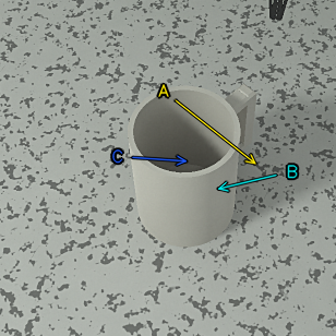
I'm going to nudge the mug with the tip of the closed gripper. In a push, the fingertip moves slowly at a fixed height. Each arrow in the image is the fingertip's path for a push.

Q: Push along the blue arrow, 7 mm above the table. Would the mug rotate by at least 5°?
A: Yes.
